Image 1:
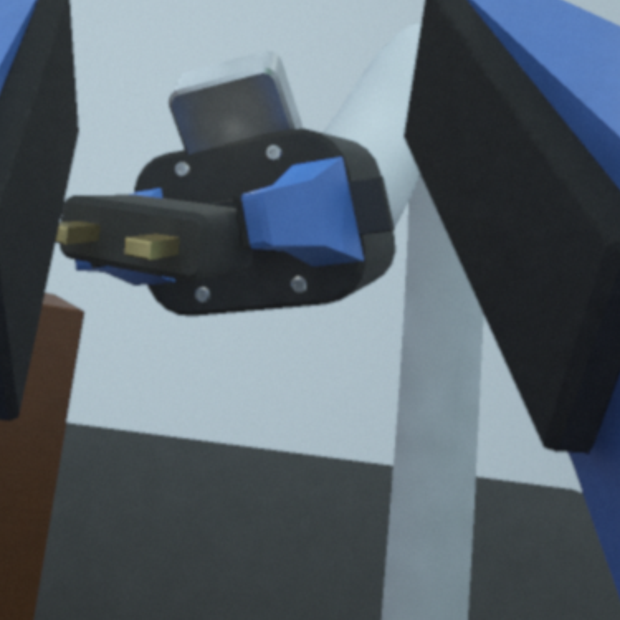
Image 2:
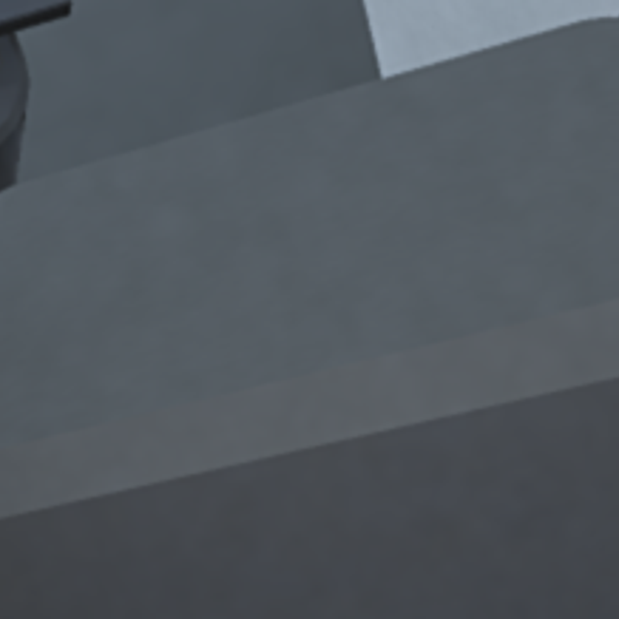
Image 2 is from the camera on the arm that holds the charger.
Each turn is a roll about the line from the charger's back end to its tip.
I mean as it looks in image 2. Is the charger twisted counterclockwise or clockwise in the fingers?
counterclockwise
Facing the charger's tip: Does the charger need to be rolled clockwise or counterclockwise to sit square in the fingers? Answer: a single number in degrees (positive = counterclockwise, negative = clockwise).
16
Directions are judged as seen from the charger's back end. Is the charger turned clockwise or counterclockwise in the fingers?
counterclockwise
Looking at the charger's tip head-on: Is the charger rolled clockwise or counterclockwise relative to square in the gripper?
clockwise
